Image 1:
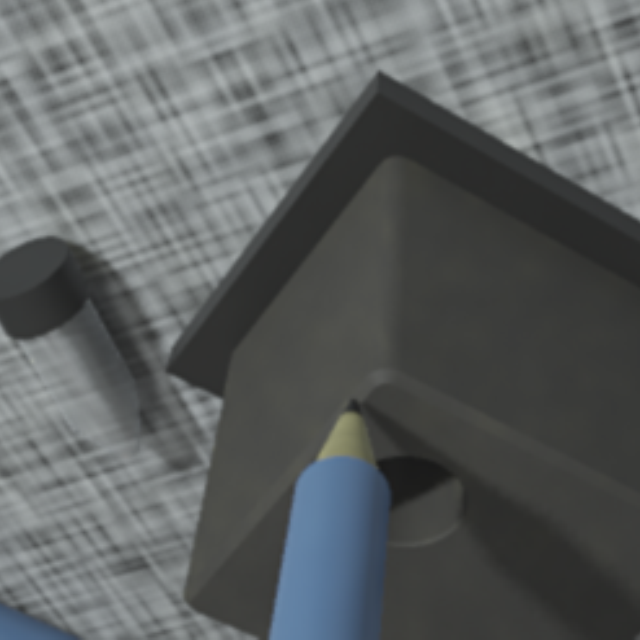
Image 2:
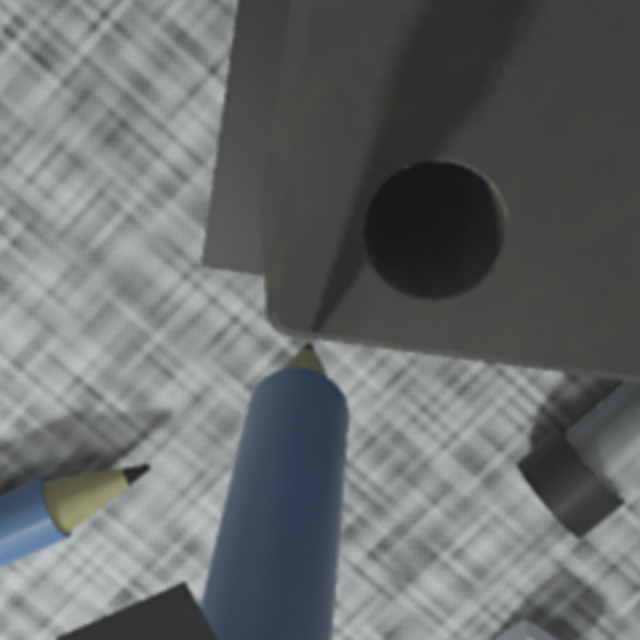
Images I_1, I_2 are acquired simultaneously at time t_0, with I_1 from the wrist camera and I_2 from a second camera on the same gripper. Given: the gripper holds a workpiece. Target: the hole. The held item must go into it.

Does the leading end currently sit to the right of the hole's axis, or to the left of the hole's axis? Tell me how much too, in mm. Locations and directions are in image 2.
left, 19 mm

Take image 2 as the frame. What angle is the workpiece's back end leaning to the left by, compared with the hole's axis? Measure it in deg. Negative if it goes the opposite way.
8

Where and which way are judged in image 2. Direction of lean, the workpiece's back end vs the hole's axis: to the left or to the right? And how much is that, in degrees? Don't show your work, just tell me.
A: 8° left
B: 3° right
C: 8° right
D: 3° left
A
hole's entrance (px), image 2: [435, 230]
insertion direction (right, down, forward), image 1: [0.00, -0.46, 0.89]

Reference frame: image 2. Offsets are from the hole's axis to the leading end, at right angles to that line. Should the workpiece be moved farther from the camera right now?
No
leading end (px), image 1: [354, 402]
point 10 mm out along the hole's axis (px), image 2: [447, 253]
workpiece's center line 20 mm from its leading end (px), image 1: [341, 505]
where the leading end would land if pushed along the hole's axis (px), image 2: [308, 343]
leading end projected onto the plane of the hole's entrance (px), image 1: [354, 395]
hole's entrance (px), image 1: [404, 502]
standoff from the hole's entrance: 1 mm
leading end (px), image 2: [309, 346]
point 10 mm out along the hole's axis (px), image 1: [402, 561]

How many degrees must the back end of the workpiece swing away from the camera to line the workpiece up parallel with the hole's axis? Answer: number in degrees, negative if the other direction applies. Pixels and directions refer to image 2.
-2

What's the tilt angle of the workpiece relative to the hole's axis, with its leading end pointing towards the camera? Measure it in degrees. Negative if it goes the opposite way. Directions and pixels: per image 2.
2

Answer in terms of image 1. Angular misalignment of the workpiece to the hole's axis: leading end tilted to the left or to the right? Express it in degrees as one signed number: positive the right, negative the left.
1
